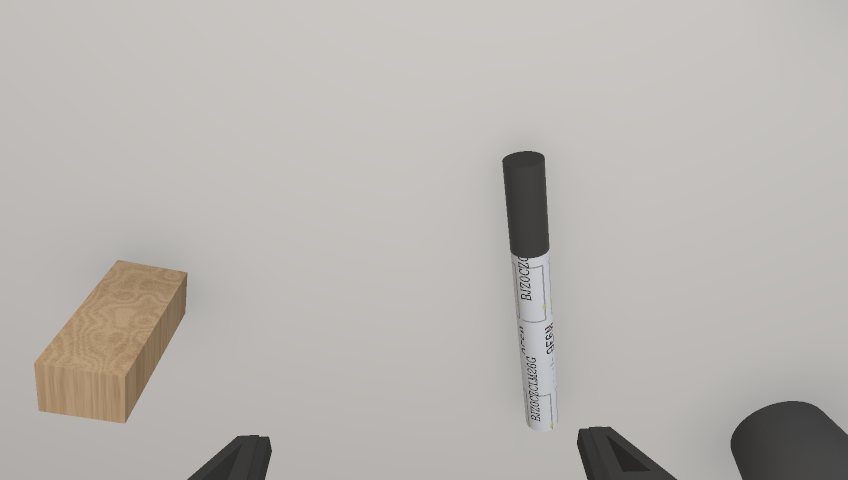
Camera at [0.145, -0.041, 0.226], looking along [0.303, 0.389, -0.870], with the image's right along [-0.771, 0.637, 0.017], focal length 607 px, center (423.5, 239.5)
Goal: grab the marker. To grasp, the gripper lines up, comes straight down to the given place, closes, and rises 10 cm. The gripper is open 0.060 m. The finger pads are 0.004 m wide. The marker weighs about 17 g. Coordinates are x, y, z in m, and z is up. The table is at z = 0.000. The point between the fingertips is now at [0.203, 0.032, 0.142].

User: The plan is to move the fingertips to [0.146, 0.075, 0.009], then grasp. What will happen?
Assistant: A finger hits the marker on the way in.
